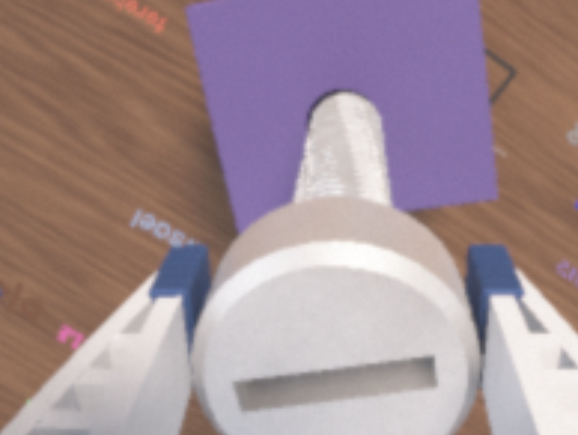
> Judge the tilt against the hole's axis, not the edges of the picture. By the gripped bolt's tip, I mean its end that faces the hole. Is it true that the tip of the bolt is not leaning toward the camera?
Yes
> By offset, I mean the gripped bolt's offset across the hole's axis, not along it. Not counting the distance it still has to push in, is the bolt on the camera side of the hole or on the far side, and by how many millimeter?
On the camera side, 1.8 mm.
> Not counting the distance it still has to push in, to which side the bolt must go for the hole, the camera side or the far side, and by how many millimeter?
To the far side, 1.8 mm.
